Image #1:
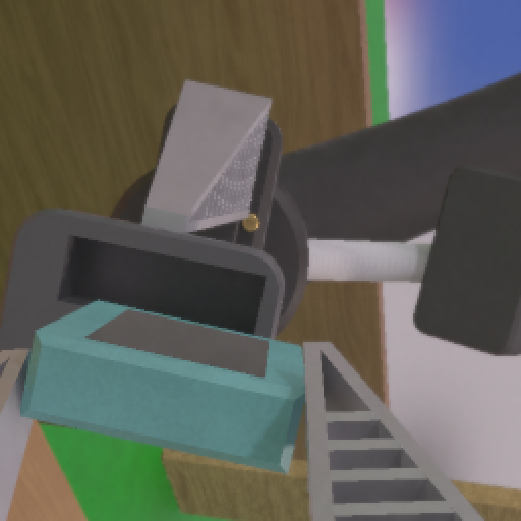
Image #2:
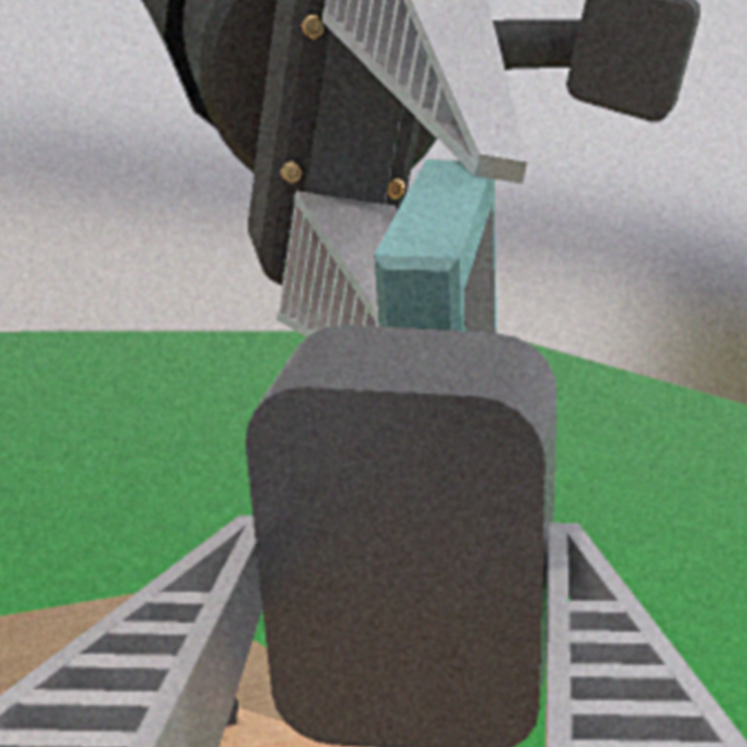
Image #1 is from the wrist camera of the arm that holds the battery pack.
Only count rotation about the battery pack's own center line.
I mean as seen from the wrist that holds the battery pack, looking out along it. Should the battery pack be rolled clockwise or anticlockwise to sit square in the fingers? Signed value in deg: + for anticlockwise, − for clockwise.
14

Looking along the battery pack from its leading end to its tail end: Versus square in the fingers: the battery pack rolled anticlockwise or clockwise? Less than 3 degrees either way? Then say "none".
anticlockwise

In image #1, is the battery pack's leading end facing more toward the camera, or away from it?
away
